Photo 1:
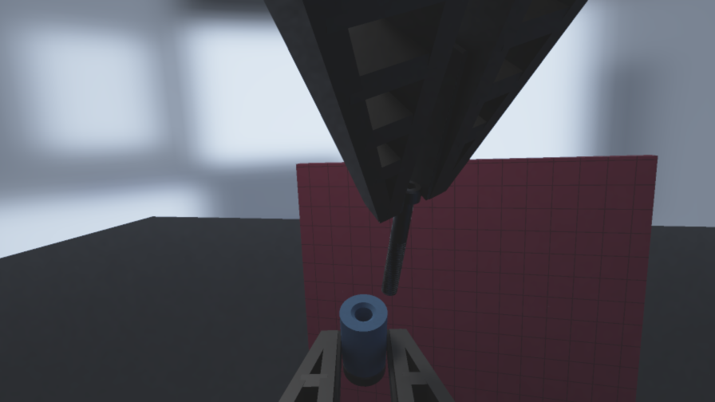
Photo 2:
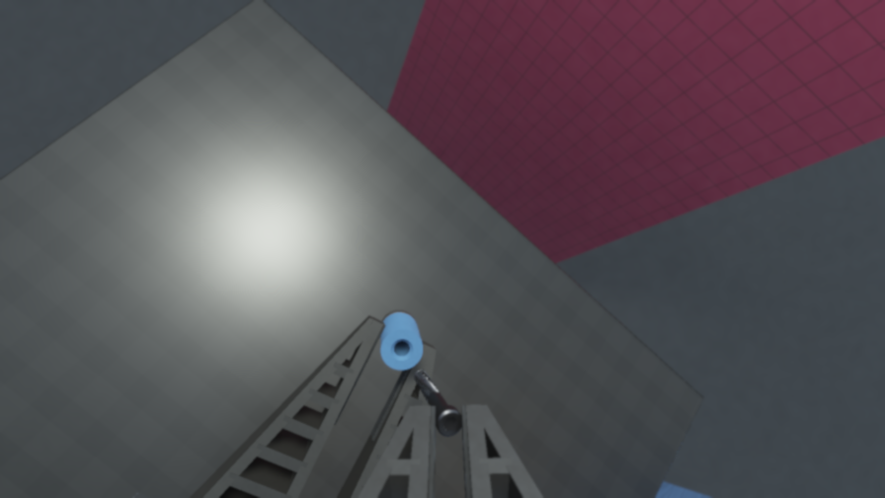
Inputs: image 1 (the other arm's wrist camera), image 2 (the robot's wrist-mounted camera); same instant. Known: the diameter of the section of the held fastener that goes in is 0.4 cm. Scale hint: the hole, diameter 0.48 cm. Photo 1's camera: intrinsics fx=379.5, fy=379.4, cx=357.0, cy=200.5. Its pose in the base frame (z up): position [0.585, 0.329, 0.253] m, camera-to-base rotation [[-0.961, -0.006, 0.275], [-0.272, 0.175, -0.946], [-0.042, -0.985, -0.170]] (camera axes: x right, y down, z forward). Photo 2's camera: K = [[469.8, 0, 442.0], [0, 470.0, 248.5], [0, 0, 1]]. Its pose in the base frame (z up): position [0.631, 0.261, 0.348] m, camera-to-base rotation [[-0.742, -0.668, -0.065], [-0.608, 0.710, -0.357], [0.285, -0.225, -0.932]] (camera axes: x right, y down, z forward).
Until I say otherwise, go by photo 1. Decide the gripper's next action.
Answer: Swing the held fastener's tail end 7° to the left and 5° toward the viewer, pivoting on its tip. Shift the held fastener 6.4 mm to the left and 1.6 mm away from the viewer. Then push it straight in.
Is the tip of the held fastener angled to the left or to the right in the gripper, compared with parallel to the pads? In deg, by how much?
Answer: 16° left
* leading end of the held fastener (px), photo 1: (389, 290)
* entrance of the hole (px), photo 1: (363, 311)
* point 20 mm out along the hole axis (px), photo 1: (362, 252)
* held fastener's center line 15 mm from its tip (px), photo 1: (398, 239)
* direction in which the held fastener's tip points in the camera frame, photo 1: [-0.10, 0.88, 0.46]
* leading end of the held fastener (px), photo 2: (420, 376)
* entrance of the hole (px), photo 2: (402, 349)
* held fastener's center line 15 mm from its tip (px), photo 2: (434, 398)
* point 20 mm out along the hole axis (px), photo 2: (406, 376)
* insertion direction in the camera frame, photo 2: [-0.14, -0.13, 0.98]
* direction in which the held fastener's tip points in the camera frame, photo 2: [-0.28, -0.11, 0.95]
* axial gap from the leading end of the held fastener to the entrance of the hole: 9.4 mm
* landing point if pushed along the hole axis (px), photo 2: (417, 364)
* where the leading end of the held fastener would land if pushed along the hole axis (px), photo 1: (388, 317)
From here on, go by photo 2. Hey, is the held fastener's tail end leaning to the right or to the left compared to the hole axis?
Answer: right
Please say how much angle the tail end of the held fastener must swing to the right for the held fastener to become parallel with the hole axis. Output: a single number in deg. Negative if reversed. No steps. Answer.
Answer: -8
